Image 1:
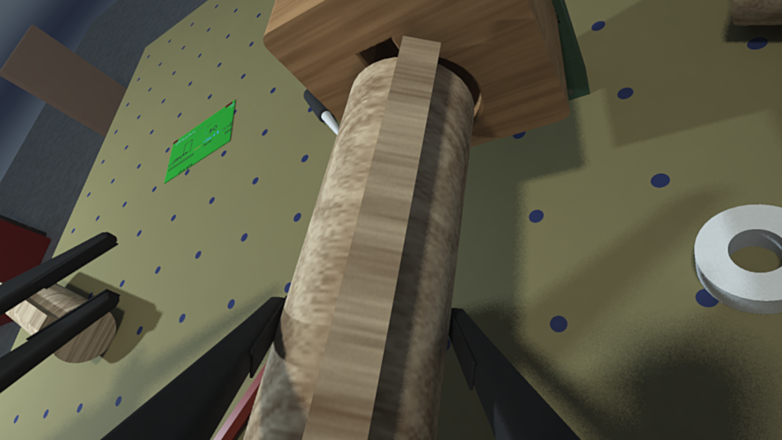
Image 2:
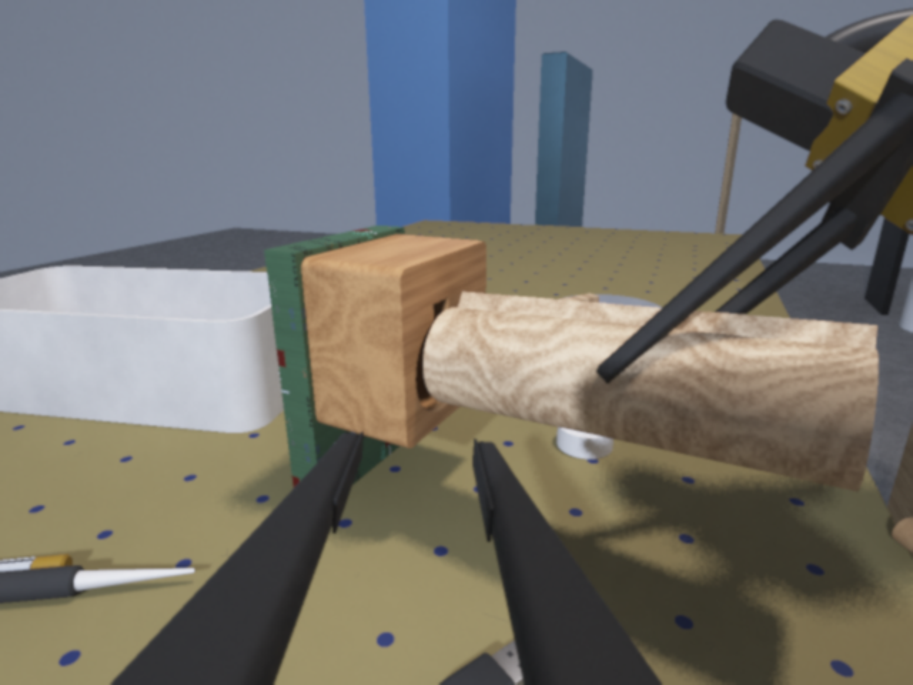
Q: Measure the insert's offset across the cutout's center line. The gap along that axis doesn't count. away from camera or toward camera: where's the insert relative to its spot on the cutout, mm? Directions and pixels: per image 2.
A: toward camera, 2.0 mm
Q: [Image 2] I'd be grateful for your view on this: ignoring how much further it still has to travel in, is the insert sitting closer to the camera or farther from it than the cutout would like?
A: closer
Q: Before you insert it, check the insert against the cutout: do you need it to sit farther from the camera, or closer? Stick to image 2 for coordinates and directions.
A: Farther
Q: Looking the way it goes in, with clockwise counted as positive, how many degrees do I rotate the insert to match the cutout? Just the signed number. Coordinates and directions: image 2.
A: -36.0
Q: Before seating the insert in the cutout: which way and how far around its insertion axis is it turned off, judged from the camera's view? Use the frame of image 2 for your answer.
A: clockwise 36.0°
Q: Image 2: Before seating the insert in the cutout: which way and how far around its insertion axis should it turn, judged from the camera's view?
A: counterclockwise 36.0°
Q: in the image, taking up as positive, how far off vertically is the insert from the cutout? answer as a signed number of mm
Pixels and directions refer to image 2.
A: +4.1 mm
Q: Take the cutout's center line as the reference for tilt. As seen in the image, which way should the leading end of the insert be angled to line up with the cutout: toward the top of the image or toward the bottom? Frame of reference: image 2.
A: top
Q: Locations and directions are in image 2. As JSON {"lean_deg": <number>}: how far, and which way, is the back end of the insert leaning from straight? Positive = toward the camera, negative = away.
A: {"lean_deg": 5.2}
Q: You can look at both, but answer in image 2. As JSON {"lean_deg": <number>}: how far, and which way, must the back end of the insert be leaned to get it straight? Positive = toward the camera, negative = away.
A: {"lean_deg": -5.2}
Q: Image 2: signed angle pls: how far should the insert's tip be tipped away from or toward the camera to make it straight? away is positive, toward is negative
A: -5.2°
